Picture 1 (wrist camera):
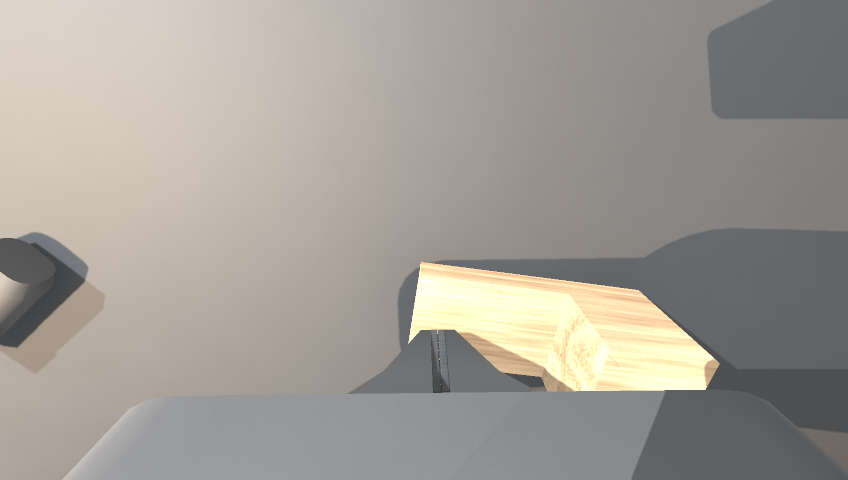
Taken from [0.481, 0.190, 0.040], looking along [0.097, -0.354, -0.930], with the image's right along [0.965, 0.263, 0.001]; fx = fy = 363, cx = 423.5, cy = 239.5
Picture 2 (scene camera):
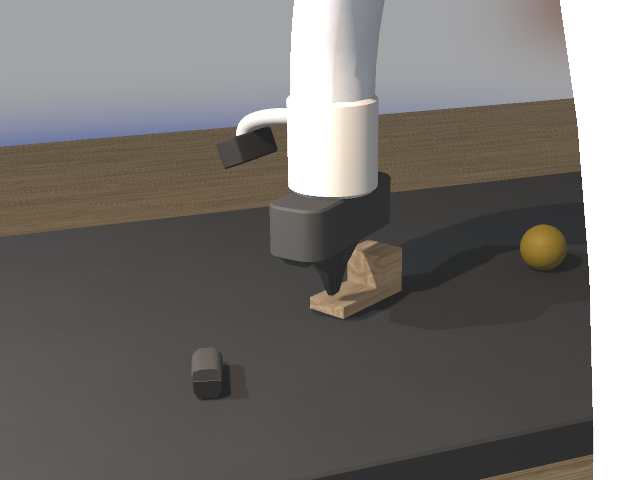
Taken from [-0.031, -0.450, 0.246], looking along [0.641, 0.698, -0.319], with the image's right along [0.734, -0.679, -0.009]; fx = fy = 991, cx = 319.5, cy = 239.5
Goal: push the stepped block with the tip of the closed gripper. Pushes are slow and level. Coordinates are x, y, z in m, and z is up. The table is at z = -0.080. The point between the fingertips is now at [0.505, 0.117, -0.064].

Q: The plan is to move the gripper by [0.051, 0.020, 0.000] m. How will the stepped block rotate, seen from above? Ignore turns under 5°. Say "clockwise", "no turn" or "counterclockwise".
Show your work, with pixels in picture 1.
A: The push goes from [437, 334] to [599, 320].
In picture 1, it goes mostly right.
The center of mass is at [568, 348].
The push's line passes above the center of mass.
Pushing right, above the center of mass, turns it clockwise.
Answer: clockwise

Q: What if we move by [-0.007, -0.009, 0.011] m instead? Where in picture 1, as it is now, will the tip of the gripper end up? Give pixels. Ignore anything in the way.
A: [409, 372]

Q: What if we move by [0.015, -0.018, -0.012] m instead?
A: [460, 360]

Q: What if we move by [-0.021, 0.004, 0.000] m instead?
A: [382, 310]
